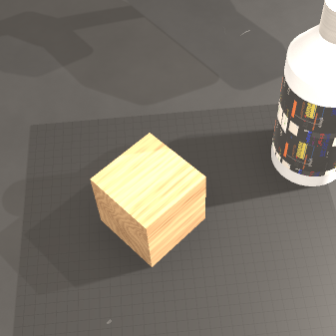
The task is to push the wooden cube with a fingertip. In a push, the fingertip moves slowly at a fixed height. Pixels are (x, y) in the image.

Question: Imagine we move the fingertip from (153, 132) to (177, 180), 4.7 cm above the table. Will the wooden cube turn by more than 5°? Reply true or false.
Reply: true
